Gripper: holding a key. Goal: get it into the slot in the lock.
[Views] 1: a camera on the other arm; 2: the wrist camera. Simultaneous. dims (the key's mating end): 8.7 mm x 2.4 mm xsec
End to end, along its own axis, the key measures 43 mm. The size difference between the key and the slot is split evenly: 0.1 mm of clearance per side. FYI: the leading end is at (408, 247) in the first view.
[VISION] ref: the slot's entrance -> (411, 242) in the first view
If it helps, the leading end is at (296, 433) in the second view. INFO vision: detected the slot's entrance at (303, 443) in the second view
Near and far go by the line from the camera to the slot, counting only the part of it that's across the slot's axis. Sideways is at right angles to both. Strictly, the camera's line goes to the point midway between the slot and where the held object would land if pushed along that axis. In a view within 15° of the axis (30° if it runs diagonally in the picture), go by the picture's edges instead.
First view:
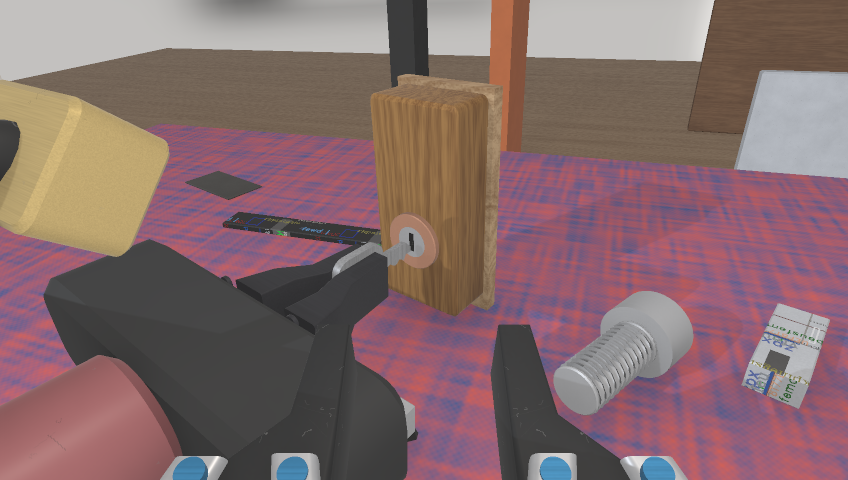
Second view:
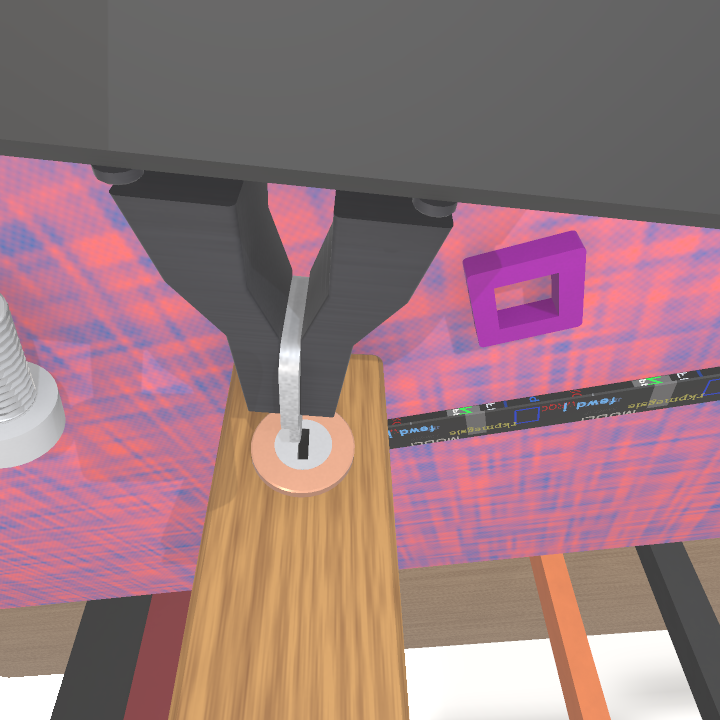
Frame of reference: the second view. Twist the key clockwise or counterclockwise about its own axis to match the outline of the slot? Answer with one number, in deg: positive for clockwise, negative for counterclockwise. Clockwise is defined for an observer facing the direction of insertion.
-3
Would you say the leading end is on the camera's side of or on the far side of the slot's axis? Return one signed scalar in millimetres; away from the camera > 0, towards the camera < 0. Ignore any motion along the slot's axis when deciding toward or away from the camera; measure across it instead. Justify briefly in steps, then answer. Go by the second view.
The second view: leading end at (296, 433), slot at (303, 443)
The first view: leading end at (408, 247), slot at (411, 242)
Let g be the gap along the axis, d the offset away from the second view's camera, and s the offset to the right in the second view
s ≈ -1.8 mm
In the second view it looks 2.6 mm out along the axis: 0.5 g + 0.86 d + 0.01 s = 2.6
In the first view it looks 2.6 mm out along the axis: 0.74 g + 0.41 d + 0.53 s = 2.6
Solving: g = 4.6 mm, d = 0.4 mm
Answer: 0.4
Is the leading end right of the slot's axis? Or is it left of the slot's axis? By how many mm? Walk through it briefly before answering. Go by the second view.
Leading end at (296, 433), slot at (303, 443)
Gap along the axis ≈ 4.6 mm
Pushed straight in, it lands at (296, 442)
Its miss has a component of 6.9 px left
Scale that way ≈ 3.92 px/mm
Offset = 6.9 / 3.92 = 1.8 mm
Answer: 1.8 mm left
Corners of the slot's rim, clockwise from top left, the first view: (408, 232), (413, 234), (414, 251), (409, 250)
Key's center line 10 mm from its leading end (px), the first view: (393, 257)
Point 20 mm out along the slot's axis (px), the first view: (381, 260)
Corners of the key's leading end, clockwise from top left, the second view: (292, 428), (301, 429), (300, 438), (291, 437)
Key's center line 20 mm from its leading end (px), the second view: (296, 385)
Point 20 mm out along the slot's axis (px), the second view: (304, 398)
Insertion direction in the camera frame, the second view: [-0.10, 0.64, 0.76]
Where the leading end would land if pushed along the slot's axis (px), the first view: (414, 243)
